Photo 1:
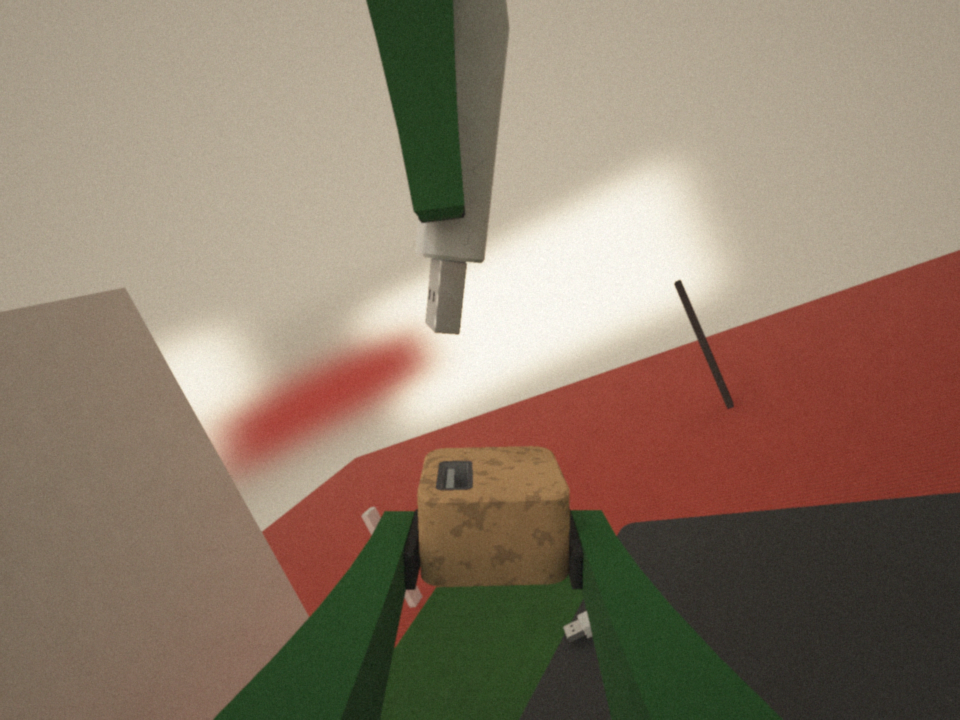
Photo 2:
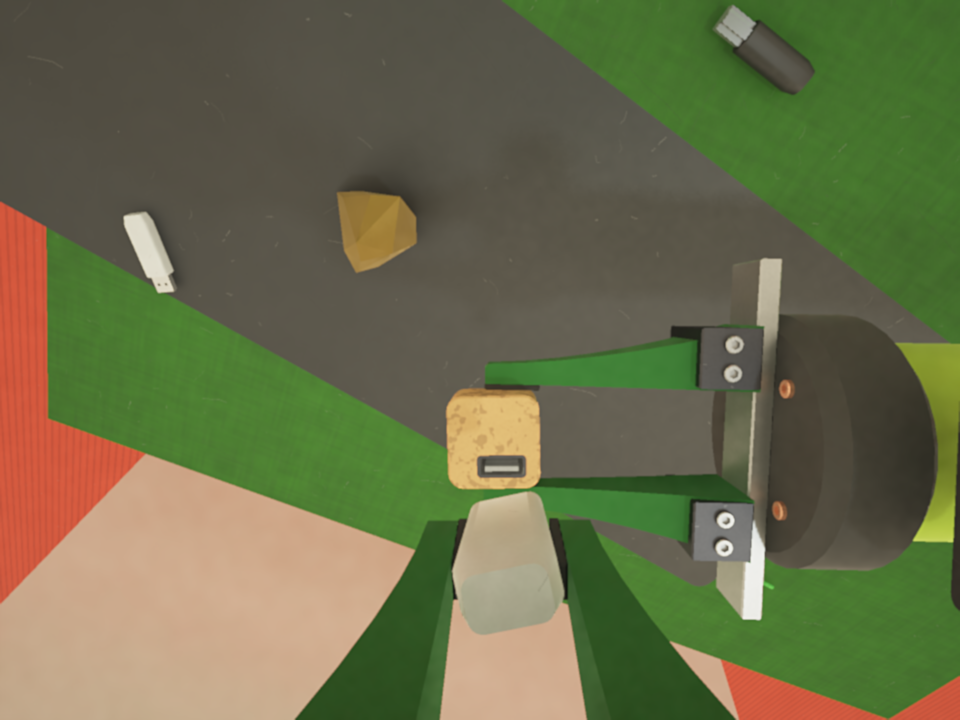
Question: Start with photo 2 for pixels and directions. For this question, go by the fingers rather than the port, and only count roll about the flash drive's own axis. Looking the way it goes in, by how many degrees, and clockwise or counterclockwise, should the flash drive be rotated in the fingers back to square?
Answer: It should be rotated 11° clockwise back to square.
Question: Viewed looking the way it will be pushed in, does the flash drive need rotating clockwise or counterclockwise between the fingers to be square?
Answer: clockwise
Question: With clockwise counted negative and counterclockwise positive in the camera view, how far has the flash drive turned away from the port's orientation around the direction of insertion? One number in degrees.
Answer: +11°
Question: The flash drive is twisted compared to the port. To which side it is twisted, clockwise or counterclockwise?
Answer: Counterclockwise
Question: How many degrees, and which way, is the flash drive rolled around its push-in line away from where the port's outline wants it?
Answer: 11° counterclockwise.
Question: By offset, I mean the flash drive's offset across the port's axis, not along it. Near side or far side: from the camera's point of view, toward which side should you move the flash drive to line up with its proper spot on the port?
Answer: Near side
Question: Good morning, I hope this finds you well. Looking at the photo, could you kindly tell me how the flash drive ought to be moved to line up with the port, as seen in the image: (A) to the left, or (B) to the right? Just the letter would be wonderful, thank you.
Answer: A
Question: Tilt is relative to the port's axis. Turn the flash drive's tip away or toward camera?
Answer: toward
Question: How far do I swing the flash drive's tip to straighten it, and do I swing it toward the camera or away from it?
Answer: 7°, toward the camera
